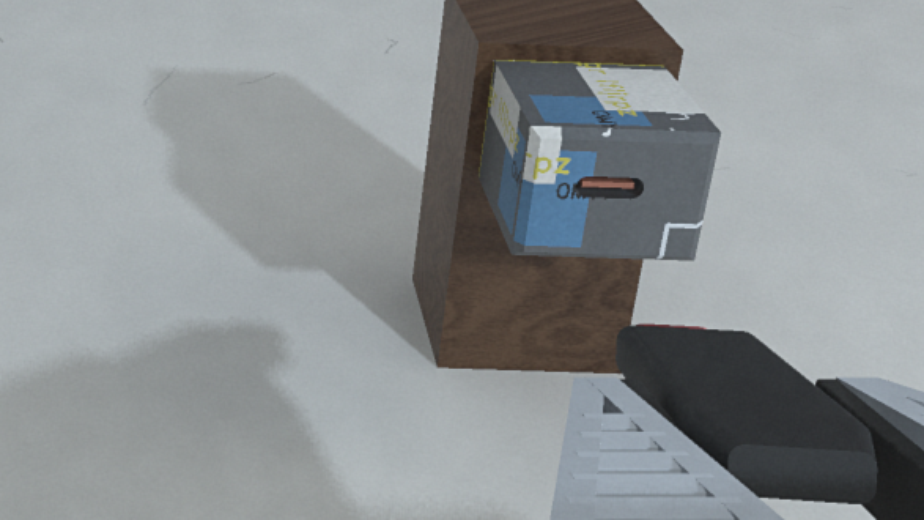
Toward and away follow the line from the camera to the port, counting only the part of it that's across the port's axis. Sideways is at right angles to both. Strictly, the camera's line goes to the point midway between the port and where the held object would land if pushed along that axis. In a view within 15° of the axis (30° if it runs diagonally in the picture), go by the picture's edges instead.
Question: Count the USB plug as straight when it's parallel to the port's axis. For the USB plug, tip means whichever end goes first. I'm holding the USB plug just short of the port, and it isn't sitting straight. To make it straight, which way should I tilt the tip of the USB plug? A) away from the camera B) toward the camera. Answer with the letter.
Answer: B

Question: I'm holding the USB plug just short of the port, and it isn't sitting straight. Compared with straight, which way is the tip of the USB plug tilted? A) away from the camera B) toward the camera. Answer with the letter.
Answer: A

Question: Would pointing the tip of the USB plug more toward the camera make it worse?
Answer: No

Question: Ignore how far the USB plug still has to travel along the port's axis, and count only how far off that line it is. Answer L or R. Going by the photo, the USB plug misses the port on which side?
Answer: L

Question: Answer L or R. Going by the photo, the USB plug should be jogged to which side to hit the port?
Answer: R
